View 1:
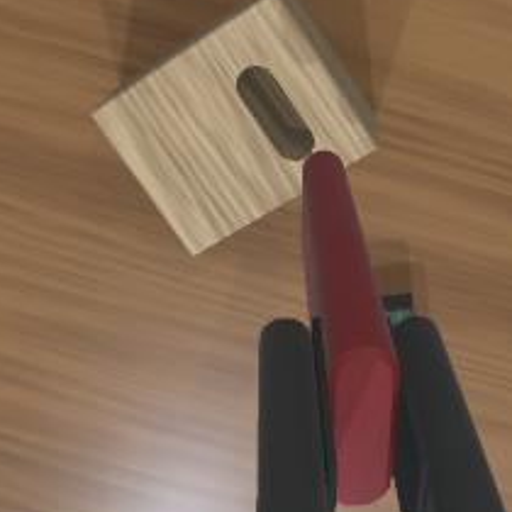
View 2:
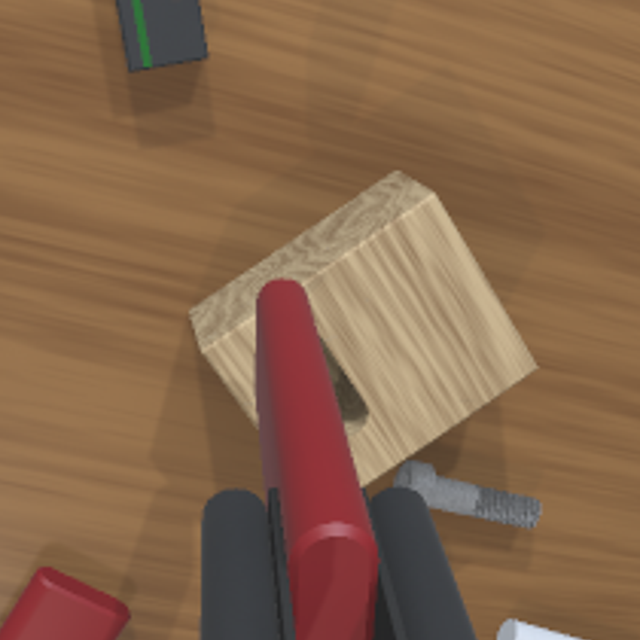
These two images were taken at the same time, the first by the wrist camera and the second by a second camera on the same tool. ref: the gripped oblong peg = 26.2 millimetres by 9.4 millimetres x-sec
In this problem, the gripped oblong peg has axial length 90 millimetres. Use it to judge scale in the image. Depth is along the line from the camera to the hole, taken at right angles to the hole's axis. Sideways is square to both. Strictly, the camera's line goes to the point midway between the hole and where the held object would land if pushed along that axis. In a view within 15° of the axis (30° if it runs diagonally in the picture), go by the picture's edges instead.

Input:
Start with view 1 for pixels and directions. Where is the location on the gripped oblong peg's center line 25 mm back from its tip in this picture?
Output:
(329, 246)

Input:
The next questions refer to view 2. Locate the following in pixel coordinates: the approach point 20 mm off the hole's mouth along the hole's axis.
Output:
(345, 420)

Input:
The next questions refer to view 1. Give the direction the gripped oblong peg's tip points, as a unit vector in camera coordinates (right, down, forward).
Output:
[0.00, -0.29, 0.96]

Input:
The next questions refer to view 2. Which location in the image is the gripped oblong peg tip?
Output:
(280, 346)

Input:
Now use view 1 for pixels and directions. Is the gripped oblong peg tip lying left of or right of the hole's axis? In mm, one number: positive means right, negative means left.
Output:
15.3

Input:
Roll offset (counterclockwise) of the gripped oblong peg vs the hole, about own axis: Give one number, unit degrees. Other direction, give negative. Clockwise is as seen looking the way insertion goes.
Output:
-34

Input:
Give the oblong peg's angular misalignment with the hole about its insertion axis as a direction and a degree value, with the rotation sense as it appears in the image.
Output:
clockwise 34 deg

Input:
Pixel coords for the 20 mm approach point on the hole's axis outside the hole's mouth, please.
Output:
(267, 138)

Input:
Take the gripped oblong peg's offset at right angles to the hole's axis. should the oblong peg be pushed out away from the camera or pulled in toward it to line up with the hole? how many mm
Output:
pulled in toward the camera, 12.5 mm

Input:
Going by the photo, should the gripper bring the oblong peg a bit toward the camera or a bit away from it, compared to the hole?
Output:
A bit toward the camera, 12.5 mm.

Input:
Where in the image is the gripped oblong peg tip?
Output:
(322, 204)

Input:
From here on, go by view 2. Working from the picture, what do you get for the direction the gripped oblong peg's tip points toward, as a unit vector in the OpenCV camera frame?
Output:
[0.00, -0.29, 0.96]

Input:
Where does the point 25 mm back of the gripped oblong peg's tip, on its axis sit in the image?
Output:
(290, 399)

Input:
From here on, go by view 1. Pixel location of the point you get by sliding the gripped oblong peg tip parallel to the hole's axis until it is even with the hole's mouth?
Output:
(325, 174)

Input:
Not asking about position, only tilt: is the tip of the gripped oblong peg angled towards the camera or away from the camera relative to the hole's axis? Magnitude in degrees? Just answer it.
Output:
3° away

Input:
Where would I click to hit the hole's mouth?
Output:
(275, 113)

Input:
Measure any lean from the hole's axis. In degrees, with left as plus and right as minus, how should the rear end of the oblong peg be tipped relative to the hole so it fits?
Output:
+6°

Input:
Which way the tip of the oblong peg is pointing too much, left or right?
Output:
It points too much to the left.

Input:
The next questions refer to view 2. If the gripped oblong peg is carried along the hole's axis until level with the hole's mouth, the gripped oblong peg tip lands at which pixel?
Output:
(264, 314)

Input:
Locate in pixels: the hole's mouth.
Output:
(324, 384)

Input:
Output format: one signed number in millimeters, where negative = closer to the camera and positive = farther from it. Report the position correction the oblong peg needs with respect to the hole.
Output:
19.4

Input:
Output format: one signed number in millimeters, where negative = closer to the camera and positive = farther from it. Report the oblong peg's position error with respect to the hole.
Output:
-19.4
